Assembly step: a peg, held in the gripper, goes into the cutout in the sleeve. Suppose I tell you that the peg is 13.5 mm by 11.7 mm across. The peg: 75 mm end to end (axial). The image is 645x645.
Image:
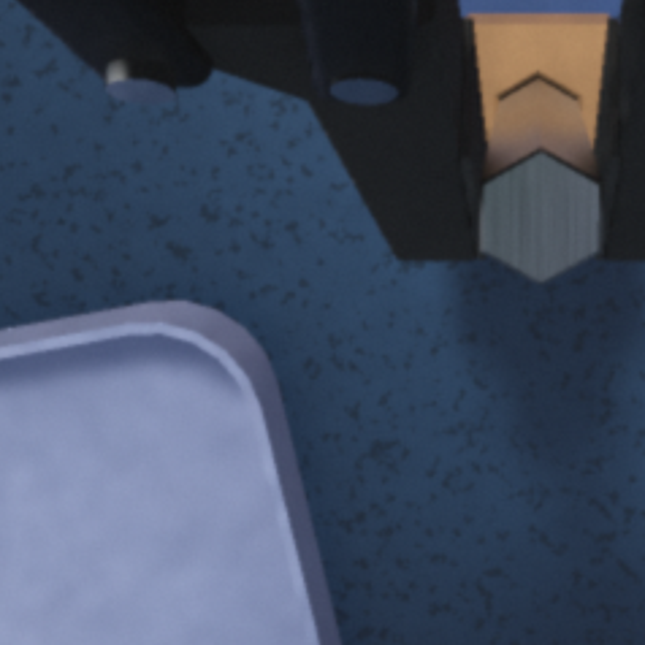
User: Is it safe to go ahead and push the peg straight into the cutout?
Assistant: Yes. It's lined up and straight, so push it straight in.
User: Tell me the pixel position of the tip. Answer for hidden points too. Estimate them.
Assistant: [538, 123]
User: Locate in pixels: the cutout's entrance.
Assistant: [537, 121]
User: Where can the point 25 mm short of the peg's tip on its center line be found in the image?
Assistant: [539, 146]
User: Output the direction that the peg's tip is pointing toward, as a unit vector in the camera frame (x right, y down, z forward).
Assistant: [-0.01, -0.22, 0.98]
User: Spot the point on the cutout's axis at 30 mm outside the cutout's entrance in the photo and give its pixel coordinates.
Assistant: [537, 149]
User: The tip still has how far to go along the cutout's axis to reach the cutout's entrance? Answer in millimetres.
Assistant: Hard to tell when looking along the axis: about 0 to 11 mm. A look from the side would settle it.
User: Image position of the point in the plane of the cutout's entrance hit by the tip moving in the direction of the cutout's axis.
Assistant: [538, 121]
